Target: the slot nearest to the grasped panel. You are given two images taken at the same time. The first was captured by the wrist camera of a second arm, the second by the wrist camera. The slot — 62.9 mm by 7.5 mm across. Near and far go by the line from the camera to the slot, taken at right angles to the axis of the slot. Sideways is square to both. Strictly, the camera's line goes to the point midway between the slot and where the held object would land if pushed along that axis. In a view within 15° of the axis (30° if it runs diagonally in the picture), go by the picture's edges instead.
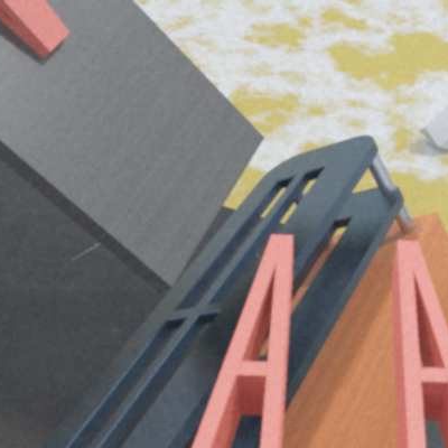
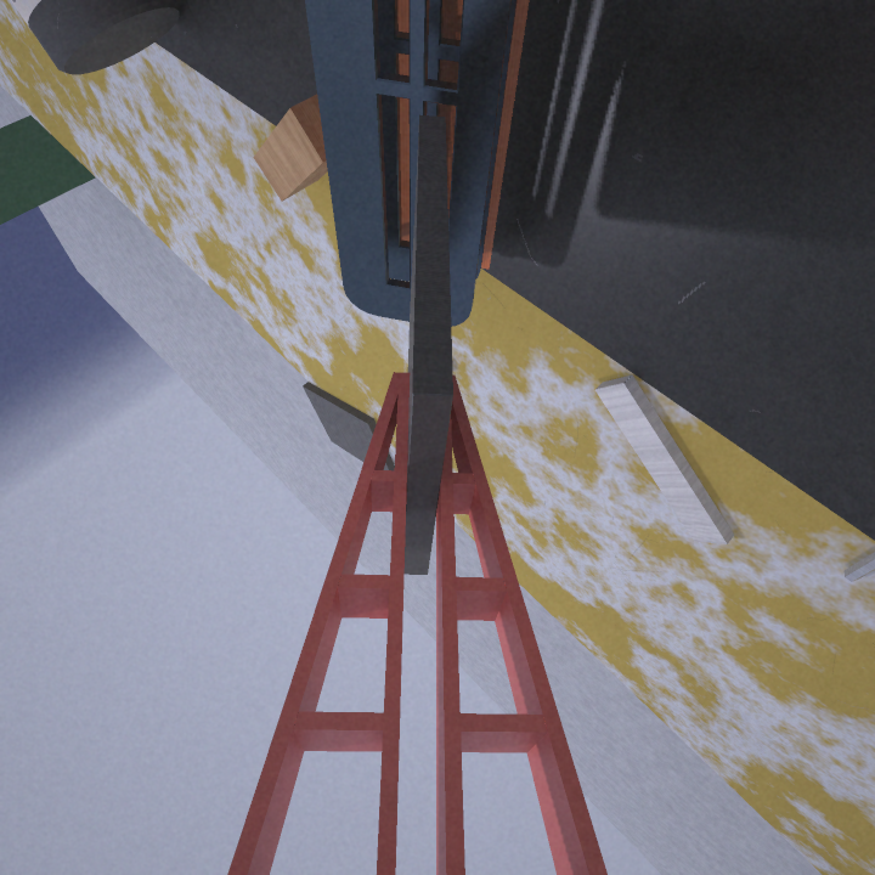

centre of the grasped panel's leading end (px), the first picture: (216, 209)
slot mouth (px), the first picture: (240, 236)
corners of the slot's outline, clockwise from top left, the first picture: (277, 180), (295, 175), (195, 306), (174, 310)
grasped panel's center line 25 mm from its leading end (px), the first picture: (147, 144)
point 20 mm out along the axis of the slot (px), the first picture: (202, 178)
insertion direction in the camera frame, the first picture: [0.45, 0.74, 0.50]
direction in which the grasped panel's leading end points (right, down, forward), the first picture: [0.64, 0.62, 0.46]
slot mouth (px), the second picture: (435, 213)
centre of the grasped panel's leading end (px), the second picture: (424, 232)
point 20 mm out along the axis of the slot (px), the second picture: (420, 264)
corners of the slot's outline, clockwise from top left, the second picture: (424, 102), (455, 107), (443, 295), (420, 291)
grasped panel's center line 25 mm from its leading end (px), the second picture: (424, 294)
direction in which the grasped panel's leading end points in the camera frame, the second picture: [-0.01, -0.80, 0.60]
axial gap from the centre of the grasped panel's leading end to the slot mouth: 11.3 mm
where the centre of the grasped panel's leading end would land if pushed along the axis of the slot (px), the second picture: (433, 205)
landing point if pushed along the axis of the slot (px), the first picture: (237, 242)

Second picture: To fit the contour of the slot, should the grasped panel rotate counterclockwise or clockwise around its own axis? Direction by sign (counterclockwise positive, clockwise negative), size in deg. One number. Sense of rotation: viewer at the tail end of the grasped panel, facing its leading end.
1

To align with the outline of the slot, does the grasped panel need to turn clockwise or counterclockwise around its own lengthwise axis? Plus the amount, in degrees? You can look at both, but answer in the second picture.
1 degree counterclockwise

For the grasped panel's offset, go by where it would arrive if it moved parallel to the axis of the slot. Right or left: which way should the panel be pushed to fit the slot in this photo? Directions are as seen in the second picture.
It should be pushed to the right.

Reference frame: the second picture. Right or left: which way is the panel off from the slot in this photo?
It's off to the left.

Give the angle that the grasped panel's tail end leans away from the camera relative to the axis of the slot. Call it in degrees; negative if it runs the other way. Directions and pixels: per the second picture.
-9

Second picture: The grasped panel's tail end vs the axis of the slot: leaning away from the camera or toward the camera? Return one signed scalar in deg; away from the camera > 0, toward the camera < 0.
-9

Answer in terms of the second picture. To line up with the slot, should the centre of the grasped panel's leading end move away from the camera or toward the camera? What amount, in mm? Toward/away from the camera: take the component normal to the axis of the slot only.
2.6 mm away

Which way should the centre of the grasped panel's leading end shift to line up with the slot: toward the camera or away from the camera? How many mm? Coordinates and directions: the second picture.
2.6 mm away

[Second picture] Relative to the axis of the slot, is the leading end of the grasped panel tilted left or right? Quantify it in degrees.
10 degrees left

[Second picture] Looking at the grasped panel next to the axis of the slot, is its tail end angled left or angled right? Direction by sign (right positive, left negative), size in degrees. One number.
10

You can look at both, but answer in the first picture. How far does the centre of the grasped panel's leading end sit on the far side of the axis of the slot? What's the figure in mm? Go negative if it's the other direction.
-2.5
